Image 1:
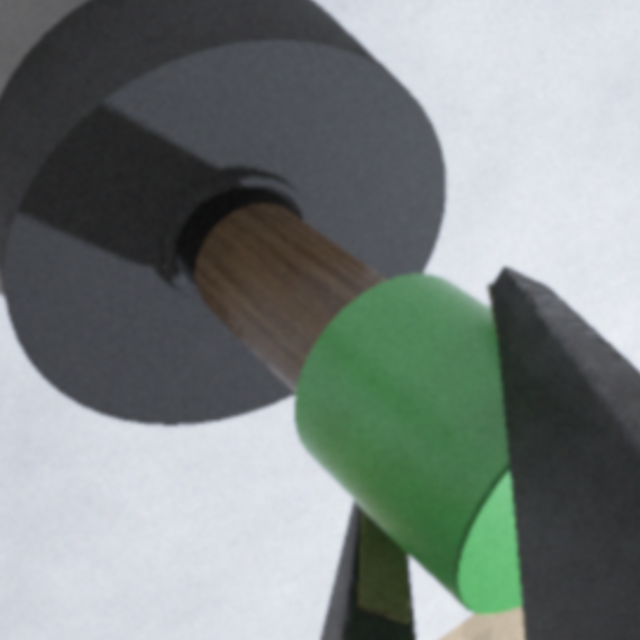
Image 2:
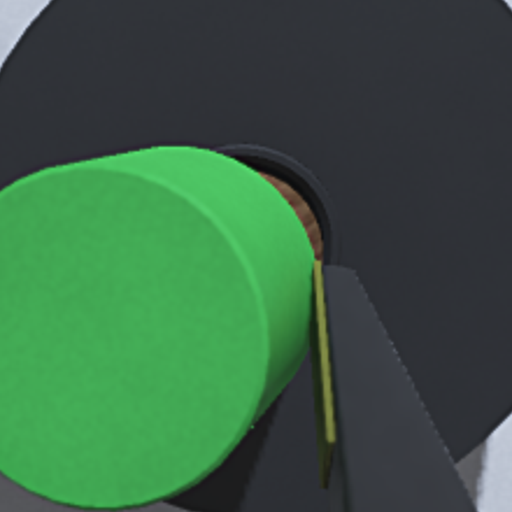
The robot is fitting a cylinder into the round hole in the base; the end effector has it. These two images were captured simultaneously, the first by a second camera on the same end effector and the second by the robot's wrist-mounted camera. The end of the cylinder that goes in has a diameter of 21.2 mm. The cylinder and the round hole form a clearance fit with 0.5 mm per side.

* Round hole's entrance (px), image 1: (239, 243)
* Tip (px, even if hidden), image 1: (249, 260)
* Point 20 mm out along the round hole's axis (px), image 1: (281, 317)
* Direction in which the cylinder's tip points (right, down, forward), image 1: [-0.60, -0.45, 0.66]
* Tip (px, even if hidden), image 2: (242, 250)
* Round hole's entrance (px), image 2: (241, 245)
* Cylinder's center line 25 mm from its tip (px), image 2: (203, 273)
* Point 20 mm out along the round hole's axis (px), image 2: (249, 276)
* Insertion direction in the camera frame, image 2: [0.00, -0.14, 0.99]
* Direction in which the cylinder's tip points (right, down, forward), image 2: [0.23, -0.05, 0.97]
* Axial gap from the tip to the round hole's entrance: 4.9 mm
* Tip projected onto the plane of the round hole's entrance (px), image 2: (241, 243)
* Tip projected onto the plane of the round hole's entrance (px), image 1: (239, 243)
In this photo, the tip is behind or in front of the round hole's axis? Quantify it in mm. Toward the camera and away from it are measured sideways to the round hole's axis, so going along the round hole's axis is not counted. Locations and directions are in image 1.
0.1 mm behind
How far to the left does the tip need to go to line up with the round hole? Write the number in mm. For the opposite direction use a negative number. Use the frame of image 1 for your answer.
+0.1
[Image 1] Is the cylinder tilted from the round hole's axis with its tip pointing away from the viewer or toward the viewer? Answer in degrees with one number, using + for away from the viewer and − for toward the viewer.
+6
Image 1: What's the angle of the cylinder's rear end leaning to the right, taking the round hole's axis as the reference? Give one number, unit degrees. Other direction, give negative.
+13
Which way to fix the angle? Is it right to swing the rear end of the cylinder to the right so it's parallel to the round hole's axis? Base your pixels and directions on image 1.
No
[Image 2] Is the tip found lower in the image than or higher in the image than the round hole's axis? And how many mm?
0.2 mm higher
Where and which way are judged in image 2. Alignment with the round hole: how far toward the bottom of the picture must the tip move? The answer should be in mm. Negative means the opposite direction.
+0.2
